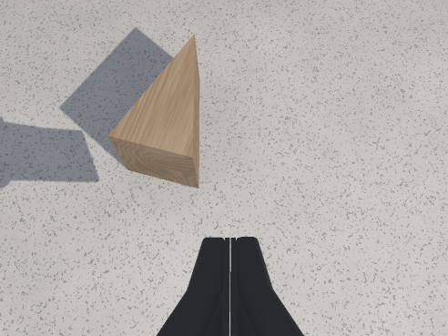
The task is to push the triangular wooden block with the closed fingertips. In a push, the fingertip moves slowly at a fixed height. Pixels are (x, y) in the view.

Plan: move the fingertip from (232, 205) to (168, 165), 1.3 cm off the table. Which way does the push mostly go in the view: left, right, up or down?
left

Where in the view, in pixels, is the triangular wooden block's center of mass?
(171, 126)

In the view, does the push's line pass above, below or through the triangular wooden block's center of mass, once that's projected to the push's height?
Below it

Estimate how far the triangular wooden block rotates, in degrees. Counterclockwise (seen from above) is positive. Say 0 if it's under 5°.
-37
